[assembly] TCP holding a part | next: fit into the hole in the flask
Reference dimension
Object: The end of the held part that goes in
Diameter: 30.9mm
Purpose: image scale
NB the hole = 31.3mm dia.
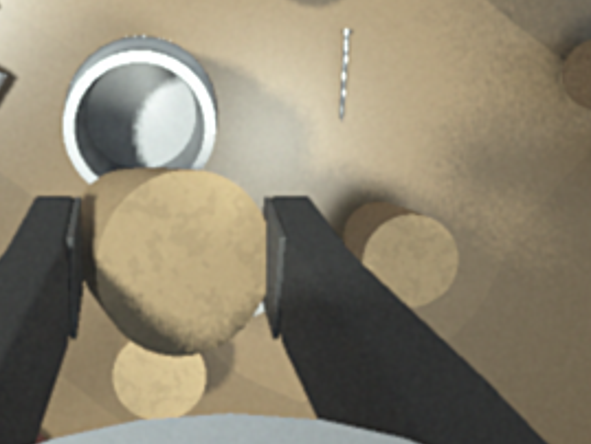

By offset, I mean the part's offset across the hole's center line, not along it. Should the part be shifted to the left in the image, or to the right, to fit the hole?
It should be shifted to the right.

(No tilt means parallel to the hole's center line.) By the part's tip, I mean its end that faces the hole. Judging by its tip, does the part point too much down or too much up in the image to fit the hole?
down

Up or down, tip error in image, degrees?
Down 4°

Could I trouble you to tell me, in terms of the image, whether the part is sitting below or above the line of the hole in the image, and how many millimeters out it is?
Below, 21.3 mm

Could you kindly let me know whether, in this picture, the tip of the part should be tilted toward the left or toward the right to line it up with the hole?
The tip should be tilted toward the right.

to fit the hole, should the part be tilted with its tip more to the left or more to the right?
right

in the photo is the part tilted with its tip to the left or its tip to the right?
left
